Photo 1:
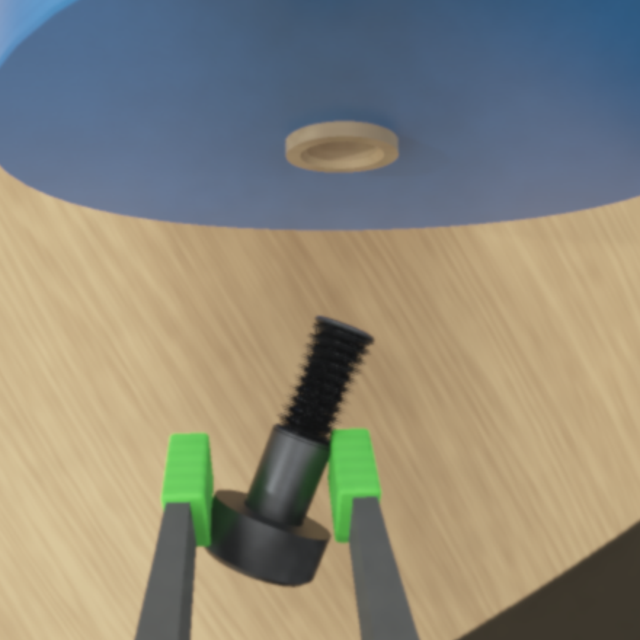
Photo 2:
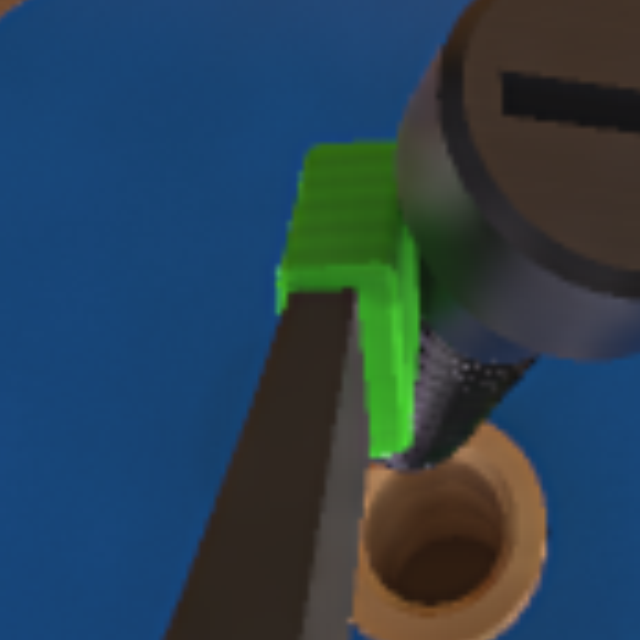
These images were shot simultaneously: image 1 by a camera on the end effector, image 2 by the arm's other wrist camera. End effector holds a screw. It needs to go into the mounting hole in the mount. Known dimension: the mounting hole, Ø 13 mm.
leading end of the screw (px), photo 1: [345, 326]
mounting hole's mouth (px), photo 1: [342, 155]
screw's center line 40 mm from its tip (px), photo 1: [266, 531]
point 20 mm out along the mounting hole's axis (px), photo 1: [345, 258]
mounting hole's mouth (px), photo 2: [433, 525]
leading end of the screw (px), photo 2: [402, 396]
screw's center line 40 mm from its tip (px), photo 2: [586, 157]
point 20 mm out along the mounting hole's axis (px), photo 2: [412, 450]
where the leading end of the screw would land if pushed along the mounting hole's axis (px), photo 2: [437, 527]
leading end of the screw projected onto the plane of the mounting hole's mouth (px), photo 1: [340, 155]
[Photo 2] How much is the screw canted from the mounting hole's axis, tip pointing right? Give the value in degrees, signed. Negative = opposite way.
-22
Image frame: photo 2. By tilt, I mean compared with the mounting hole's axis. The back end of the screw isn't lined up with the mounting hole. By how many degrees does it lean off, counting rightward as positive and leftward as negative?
+22°
